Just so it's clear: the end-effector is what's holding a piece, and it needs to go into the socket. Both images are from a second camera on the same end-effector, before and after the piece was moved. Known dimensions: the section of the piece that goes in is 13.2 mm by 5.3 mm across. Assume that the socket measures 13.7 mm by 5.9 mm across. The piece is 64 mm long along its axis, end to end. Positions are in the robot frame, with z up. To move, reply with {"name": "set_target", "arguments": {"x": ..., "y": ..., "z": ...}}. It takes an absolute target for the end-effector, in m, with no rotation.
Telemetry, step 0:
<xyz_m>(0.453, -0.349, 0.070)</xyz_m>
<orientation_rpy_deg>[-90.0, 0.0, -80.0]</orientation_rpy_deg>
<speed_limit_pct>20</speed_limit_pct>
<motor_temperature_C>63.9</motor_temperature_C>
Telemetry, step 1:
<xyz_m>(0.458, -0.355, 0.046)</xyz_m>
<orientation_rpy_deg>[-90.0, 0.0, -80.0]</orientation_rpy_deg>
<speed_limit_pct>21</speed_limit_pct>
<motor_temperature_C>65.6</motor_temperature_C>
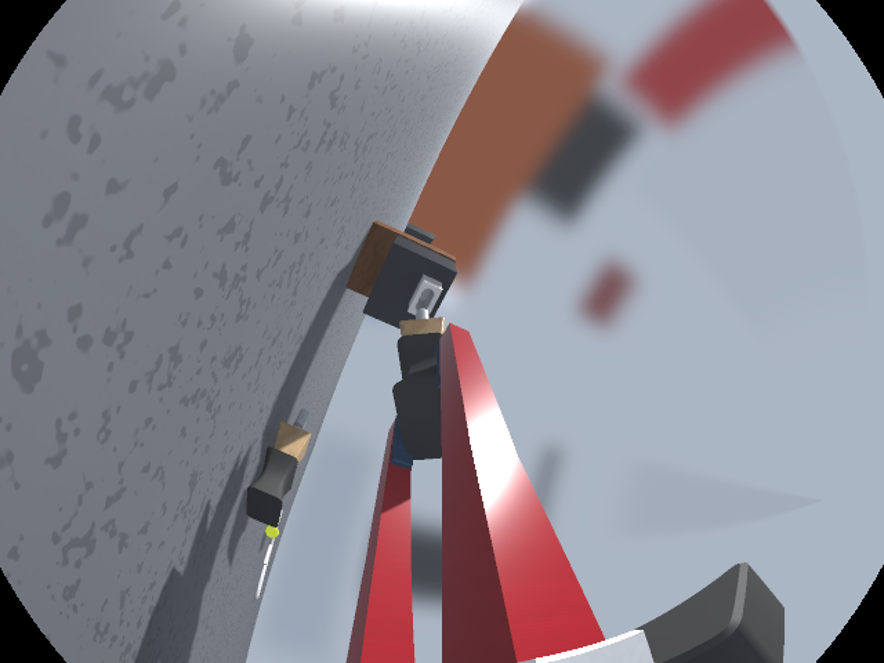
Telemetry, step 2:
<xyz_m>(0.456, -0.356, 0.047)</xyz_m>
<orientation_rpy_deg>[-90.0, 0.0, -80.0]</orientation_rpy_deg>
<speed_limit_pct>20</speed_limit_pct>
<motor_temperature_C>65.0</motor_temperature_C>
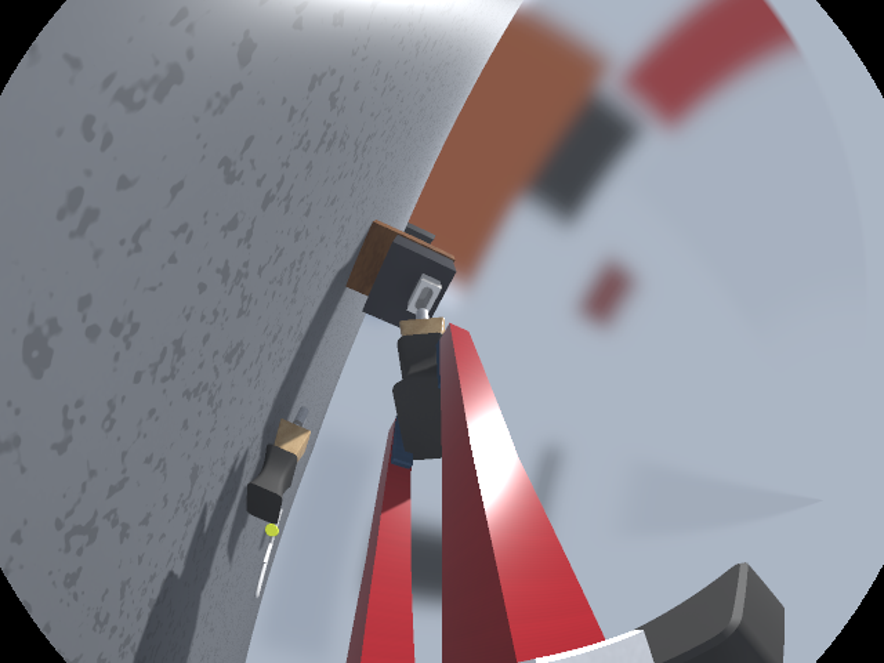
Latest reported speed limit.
20%
